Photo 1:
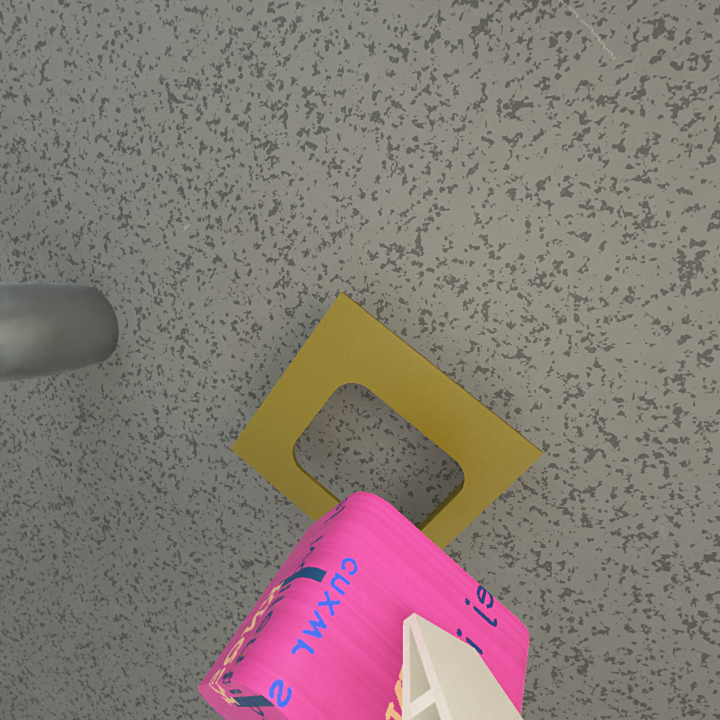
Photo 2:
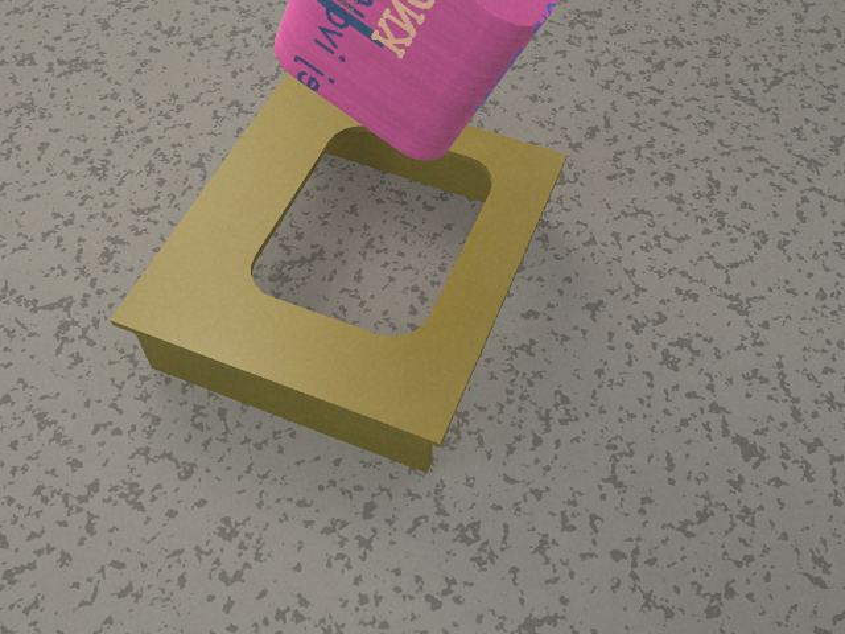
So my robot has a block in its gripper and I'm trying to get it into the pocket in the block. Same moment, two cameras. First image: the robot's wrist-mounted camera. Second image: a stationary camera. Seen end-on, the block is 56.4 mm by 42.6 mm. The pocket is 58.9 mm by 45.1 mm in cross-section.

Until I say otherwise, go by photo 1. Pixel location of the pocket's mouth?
(374, 465)
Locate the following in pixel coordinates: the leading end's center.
(405, 580)
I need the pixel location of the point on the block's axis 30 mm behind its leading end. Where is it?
(354, 705)
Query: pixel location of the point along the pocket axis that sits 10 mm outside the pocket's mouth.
(368, 478)
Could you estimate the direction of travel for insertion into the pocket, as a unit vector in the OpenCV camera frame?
[0.24, -0.18, 0.95]
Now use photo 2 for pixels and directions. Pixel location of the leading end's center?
(406, 35)
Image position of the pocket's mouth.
(375, 222)
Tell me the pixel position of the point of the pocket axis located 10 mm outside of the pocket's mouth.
(374, 195)
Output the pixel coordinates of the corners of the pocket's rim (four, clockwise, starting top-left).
(343, 118), (502, 166), (414, 347), (236, 284)
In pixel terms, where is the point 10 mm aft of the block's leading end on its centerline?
(423, 4)
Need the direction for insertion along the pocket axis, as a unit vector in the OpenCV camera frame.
[-0.01, 0.55, 0.83]
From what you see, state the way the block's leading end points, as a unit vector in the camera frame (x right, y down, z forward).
[-0.38, 0.38, 0.84]
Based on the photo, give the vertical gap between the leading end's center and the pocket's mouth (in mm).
41 mm
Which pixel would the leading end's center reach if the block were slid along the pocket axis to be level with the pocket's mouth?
(408, 162)
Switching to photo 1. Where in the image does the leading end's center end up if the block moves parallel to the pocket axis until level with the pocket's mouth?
(419, 502)
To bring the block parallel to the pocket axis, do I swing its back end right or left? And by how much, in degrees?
right, 9°
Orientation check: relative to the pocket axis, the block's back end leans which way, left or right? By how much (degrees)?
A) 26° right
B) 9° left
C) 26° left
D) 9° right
B
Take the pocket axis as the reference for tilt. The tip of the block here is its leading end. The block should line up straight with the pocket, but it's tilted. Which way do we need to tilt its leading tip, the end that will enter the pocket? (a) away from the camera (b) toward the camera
a
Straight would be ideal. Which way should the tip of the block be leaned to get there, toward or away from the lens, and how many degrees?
Away from the lens, 22°
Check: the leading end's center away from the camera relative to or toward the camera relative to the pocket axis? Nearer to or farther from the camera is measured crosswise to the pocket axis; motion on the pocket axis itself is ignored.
away
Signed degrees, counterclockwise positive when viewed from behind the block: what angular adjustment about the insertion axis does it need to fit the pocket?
+3
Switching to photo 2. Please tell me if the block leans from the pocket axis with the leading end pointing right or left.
left
